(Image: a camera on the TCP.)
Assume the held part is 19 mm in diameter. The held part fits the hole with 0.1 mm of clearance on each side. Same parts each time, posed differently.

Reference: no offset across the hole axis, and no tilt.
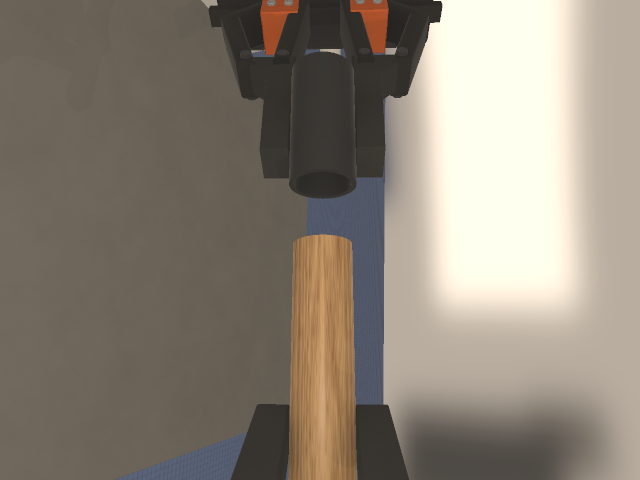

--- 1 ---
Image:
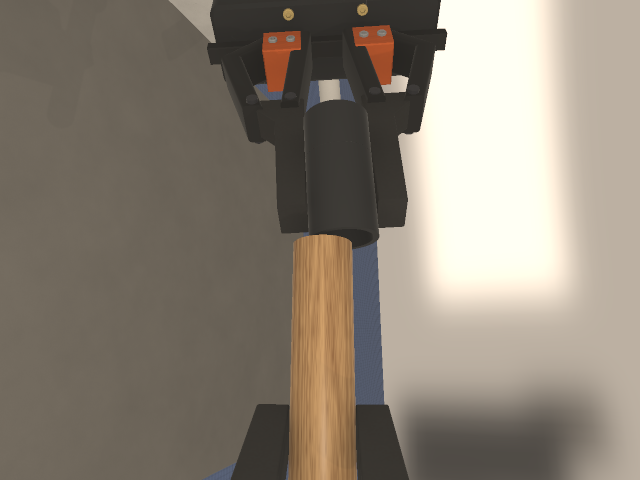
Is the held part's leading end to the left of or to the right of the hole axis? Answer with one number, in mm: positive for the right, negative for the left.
-7

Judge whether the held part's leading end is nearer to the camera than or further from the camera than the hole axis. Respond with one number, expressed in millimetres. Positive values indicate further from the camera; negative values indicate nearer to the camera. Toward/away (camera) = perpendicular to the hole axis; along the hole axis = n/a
0

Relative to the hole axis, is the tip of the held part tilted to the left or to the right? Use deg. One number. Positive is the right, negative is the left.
3

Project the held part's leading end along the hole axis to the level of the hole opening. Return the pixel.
[322, 240]

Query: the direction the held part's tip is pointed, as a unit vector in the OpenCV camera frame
[0.00, -0.94, 0.33]

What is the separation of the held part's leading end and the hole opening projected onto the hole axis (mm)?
1

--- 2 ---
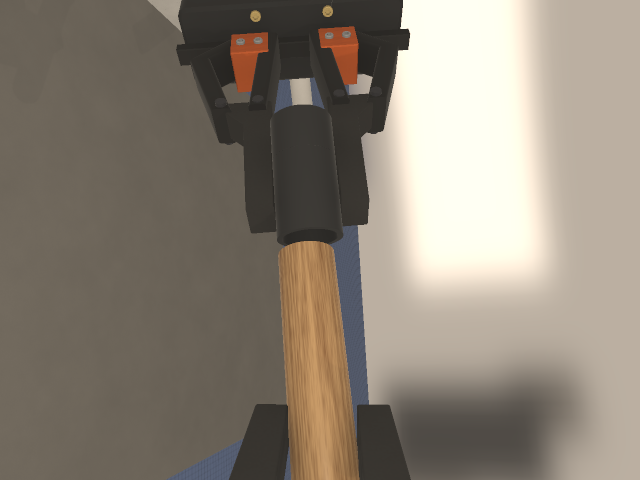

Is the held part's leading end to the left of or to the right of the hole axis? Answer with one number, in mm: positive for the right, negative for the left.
-2

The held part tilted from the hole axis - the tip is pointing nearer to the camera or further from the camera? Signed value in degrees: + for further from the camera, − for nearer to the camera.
10

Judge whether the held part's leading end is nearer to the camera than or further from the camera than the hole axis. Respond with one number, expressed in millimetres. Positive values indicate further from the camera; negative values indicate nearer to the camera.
0

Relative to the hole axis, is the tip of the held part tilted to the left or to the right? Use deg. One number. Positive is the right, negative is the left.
-1

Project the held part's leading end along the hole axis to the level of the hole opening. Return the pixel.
[304, 238]

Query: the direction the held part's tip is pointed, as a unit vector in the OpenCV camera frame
[-0.09, -0.88, 0.46]

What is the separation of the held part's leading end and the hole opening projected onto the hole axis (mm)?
6

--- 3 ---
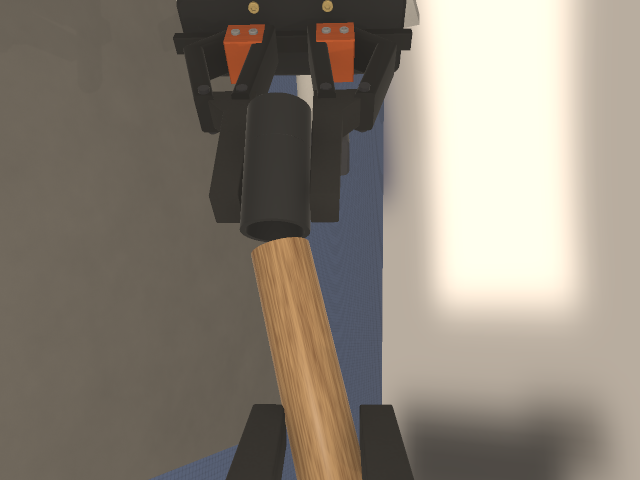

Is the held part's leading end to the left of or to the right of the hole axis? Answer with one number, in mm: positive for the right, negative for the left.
2

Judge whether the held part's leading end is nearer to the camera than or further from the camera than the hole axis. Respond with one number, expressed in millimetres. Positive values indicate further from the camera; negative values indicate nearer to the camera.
0

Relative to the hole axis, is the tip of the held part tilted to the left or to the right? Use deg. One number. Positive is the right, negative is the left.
-14

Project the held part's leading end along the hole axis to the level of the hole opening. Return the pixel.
[280, 231]

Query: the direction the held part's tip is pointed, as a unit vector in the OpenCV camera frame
[-0.24, -0.92, 0.31]

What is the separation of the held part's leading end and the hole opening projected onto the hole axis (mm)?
6

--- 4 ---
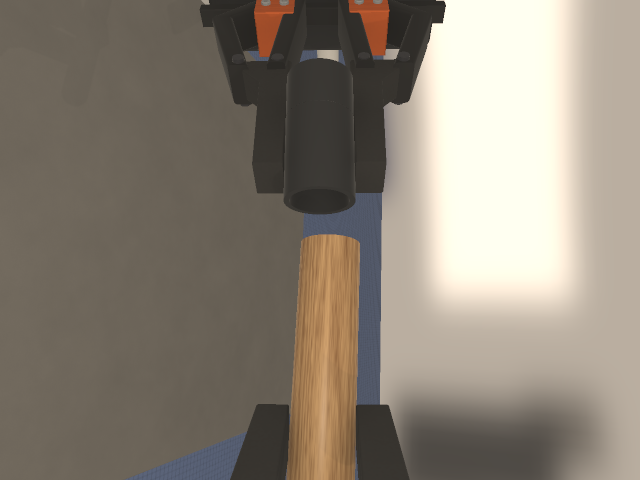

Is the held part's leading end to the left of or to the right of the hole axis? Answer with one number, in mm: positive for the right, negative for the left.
3

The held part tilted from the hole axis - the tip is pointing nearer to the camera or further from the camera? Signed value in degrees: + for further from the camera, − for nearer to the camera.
0

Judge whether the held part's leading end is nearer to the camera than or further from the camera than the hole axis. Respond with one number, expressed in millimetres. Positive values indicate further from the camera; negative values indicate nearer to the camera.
6

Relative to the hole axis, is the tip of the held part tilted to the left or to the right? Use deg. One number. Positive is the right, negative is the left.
3

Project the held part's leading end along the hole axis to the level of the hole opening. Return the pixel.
[330, 208]

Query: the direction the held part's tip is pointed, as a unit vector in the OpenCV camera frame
[0.05, -0.95, 0.31]

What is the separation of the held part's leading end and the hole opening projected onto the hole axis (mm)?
12

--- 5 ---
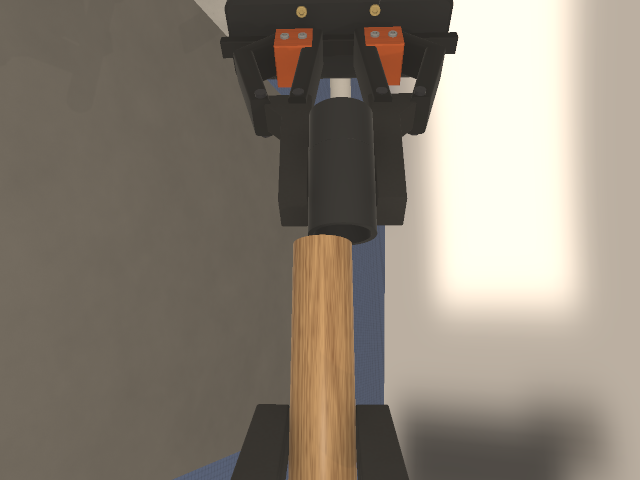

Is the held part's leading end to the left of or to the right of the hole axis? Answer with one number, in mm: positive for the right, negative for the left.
-7

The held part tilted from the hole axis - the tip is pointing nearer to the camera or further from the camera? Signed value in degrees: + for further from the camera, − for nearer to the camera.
0

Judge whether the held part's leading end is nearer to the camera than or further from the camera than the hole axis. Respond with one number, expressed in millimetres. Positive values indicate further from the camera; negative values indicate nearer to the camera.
-2

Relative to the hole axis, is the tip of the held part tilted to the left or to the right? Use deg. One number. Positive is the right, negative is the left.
0

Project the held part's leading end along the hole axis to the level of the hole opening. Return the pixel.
[322, 232]

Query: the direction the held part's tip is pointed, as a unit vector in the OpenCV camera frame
[0.00, -0.94, 0.33]

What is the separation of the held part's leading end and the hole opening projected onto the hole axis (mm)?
4

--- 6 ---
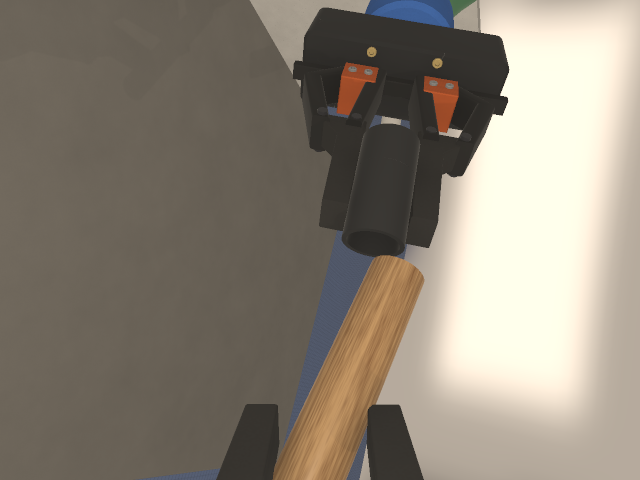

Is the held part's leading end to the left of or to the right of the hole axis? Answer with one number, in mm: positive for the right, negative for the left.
10

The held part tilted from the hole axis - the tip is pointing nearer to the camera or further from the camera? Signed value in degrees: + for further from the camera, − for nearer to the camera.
8

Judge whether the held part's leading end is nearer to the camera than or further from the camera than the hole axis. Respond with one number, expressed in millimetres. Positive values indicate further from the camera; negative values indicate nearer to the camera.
-3

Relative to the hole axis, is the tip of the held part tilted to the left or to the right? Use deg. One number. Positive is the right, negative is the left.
13

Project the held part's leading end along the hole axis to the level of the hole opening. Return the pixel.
[401, 245]

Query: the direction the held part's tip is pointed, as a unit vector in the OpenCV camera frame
[0.43, -0.76, 0.49]

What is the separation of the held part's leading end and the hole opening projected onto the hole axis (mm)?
11

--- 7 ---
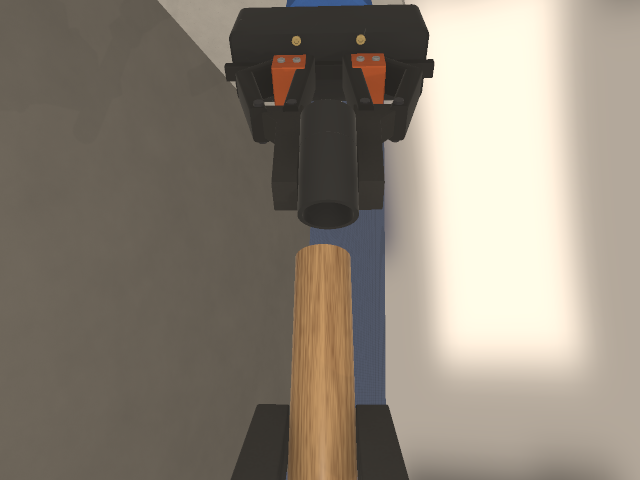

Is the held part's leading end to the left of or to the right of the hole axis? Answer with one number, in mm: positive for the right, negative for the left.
-2

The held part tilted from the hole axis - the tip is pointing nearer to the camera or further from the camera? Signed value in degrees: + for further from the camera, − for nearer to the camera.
6

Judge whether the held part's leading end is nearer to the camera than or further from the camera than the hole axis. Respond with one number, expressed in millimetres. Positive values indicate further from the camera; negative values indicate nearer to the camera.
-4

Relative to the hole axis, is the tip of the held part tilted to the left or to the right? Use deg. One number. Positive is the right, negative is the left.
0

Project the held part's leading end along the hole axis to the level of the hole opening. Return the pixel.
[323, 209]

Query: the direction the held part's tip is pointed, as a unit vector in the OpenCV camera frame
[0.01, -0.85, 0.52]

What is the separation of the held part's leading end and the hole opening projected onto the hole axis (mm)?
19
